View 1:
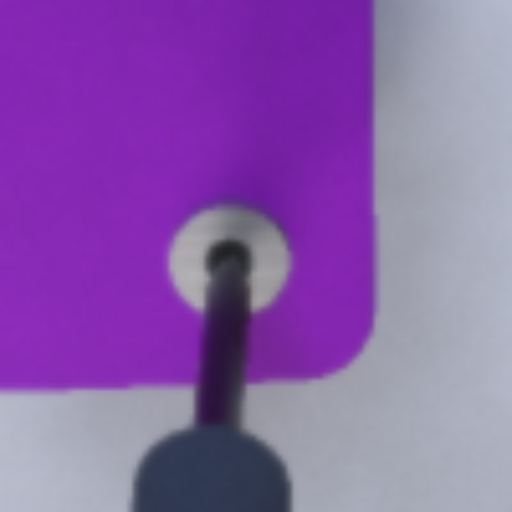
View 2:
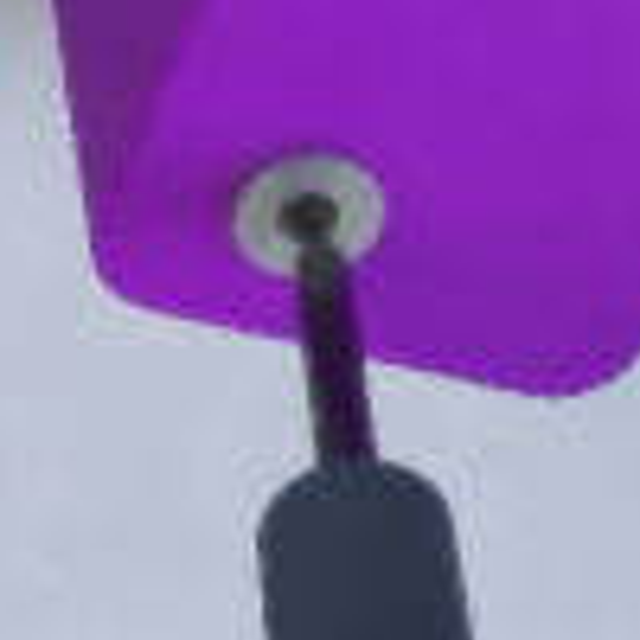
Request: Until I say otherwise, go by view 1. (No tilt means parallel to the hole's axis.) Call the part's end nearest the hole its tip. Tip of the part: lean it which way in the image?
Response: Left
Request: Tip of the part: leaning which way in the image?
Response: Right
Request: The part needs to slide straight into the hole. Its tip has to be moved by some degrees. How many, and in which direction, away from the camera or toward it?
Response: 7 degrees, away from the camera.
